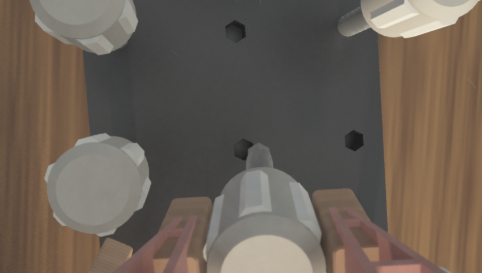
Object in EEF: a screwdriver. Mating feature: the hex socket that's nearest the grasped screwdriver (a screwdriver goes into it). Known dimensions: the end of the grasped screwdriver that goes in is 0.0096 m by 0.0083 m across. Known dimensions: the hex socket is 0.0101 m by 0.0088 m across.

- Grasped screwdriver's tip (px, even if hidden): (258, 154)
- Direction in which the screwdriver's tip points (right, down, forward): [0.02, -0.22, 0.97]
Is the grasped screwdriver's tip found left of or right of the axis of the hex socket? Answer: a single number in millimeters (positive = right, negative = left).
2.5
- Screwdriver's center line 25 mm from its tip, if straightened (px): (270, 160)
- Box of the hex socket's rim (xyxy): [233, 138, 253, 160]
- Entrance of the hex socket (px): (243, 149)
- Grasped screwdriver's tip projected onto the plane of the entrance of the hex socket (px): (249, 148)
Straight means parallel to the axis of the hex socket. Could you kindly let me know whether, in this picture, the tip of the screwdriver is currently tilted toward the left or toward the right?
The tip is tilted toward the right.
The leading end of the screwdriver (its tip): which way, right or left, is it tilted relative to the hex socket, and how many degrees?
Right, 8.2°
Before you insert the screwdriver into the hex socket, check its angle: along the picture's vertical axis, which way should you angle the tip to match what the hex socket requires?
Down
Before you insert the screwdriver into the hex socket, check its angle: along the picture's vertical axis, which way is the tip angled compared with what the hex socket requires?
Up
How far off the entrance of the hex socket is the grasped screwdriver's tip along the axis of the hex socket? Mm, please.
Can't tell exactly from nearly end-on: roughly 16 to 39 mm. A look from the side would help.
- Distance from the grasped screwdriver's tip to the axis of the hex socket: 2.5 mm
